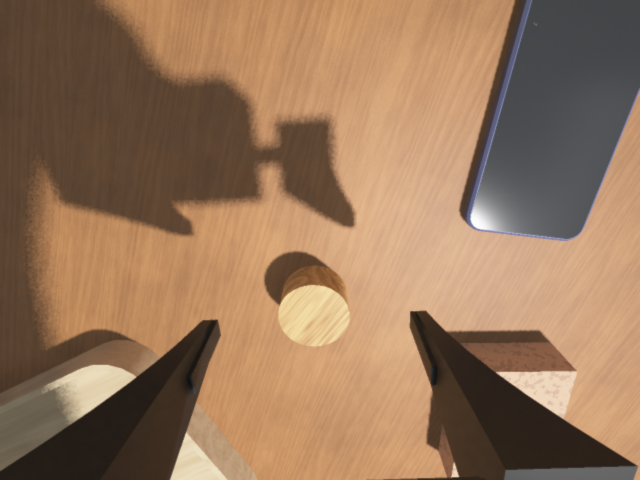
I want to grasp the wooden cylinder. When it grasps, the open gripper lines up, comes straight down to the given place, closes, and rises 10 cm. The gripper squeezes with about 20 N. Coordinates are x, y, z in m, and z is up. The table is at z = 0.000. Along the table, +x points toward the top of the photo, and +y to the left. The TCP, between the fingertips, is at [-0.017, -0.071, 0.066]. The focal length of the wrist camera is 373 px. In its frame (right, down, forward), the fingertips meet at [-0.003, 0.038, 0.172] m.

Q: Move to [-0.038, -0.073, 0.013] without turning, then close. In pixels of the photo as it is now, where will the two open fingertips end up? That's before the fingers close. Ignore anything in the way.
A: [247, 306] and [390, 299]

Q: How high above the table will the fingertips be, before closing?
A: 0.013 m

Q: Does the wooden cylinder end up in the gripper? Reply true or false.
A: true

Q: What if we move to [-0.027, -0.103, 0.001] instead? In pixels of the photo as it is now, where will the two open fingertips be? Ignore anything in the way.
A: [297, 281] and [436, 275]

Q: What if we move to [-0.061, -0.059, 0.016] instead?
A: [227, 339] and [366, 334]

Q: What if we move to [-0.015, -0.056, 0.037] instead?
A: [206, 292] and [370, 284]

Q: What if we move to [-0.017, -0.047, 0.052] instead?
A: [178, 310] and [354, 303]
